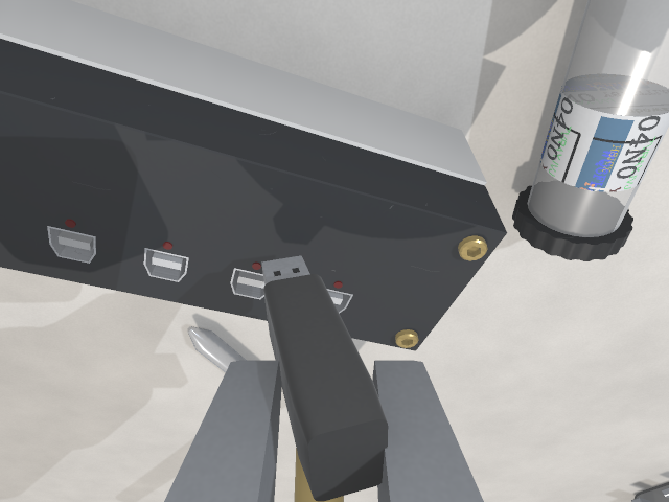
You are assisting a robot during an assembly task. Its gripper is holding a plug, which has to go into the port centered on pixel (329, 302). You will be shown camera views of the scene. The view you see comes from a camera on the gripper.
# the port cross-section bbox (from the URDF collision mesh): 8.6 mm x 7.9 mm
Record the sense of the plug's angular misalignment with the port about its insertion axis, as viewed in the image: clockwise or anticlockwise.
anticlockwise
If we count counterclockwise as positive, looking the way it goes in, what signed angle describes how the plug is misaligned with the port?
19°
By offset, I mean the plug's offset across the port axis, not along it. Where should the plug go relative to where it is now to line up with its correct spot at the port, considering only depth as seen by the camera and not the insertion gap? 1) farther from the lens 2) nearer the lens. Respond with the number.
1
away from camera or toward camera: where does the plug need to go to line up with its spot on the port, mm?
away from camera, 18.0 mm
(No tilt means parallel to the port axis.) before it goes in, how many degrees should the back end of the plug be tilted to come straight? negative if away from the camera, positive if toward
-16°
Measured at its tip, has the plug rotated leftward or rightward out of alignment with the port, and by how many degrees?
Leftward, 14°
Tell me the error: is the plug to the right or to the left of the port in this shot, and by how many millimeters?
To the left, 10.5 millimeters
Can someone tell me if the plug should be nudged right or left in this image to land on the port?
It should be nudged right.
